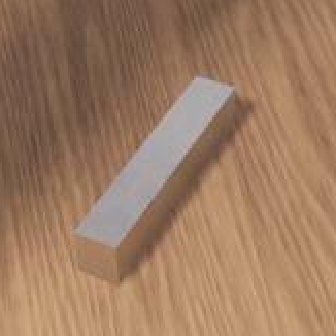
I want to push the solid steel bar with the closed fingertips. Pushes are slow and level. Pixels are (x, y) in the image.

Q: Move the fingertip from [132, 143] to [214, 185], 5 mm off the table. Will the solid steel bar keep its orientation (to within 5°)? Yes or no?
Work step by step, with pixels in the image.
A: In the image, it goes mostly right.
The center of mass is at [159, 175]. Projected to the push's height, it's at [160, 187].
The push's line passes above the center of mass.
Pushing right, above the center of mass, turns it clockwise.
Answer: No
